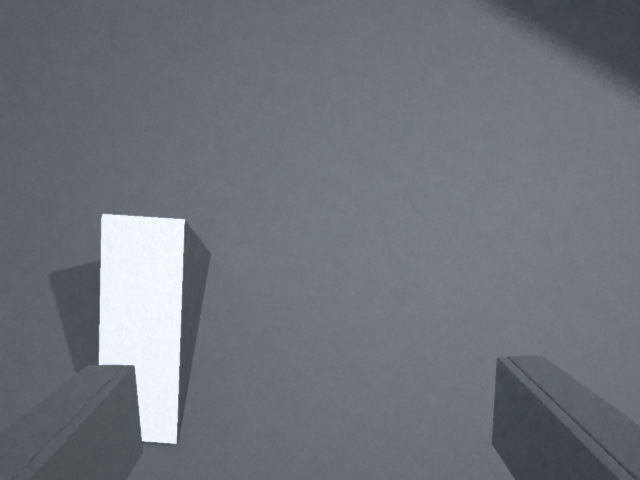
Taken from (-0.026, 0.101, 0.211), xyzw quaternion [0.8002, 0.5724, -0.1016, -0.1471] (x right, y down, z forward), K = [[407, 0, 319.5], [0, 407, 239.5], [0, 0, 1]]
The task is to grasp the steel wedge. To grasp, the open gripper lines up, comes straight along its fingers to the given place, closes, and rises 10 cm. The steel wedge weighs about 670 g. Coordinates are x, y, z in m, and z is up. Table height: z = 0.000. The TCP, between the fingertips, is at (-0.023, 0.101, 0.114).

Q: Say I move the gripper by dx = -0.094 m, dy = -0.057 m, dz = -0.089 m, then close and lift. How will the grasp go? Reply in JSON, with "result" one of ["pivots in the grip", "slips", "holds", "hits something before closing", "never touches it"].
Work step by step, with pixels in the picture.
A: Open fingertips: (64, 244) and (225, 242)
Their height above the table: 0.024 m
Way in: clear.
The fingers overlap it by 0.021 m from their tips.
Width at the pads: 0.036 m
Once gripped, the pads press on it head-on.
Weight: about 670 g
Center of mass: (154, 305)
The pads can hold that.
Answer: {"result": "holds"}
